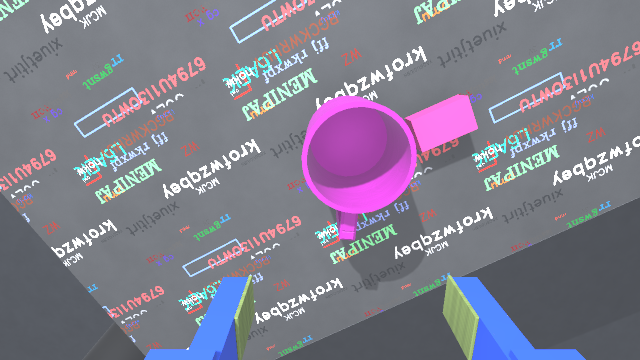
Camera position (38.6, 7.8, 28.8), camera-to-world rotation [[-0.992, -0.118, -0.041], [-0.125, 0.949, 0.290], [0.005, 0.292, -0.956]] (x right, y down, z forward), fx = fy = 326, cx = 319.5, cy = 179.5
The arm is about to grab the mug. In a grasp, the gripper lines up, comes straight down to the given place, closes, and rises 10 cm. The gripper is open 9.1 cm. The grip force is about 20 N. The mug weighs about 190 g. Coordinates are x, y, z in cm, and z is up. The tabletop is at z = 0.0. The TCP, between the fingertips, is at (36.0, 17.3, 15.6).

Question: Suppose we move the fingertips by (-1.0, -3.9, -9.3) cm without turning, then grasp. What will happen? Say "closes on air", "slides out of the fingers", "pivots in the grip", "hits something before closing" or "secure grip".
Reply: secure grip
